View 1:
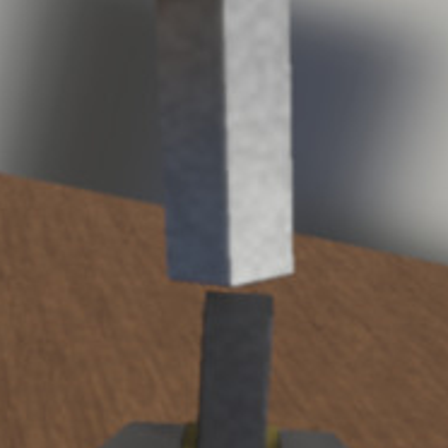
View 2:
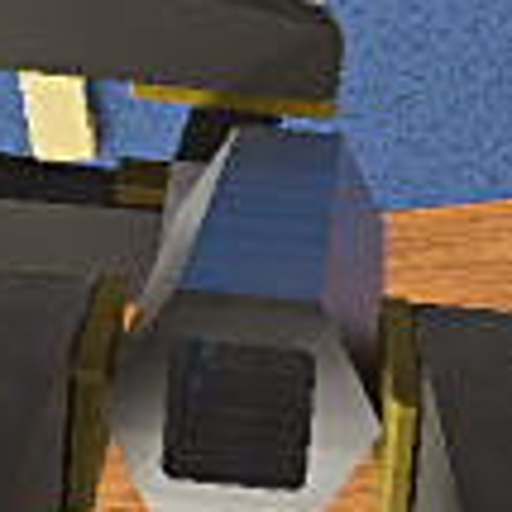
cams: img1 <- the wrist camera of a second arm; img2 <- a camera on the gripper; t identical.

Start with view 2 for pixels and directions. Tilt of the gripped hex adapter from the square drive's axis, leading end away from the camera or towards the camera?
Away

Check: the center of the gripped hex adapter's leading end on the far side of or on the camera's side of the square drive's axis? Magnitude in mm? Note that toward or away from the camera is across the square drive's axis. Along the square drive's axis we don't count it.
Camera's side, 1.4 mm

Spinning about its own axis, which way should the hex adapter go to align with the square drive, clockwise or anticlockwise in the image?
It should go clockwise.

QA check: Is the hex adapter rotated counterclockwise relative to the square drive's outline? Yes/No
Yes
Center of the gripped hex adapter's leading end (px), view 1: x=228, y=267
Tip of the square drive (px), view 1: x=238, y=303
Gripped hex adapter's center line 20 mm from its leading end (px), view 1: x=222, y=56
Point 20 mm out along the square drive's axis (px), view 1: x=250, y=85
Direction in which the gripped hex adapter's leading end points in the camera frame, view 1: [0.02, 0.96, 0.26]
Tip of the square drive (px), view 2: x=213, y=212
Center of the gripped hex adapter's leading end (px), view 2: x=283, y=215
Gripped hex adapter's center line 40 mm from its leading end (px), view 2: x=240, y=405
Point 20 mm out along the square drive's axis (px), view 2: x=185, y=317
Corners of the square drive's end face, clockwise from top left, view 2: x=171, y=159, x=268, y=173, x=254, y=265, x=158, y=251
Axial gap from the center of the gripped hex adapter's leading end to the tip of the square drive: 2.0 mm
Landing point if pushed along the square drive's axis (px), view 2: x=284, y=206
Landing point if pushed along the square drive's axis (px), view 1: x=227, y=287

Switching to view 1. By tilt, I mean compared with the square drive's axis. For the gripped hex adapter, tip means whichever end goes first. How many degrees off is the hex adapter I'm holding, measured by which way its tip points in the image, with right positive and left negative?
4°

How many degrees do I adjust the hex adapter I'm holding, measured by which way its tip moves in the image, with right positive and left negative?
-4°
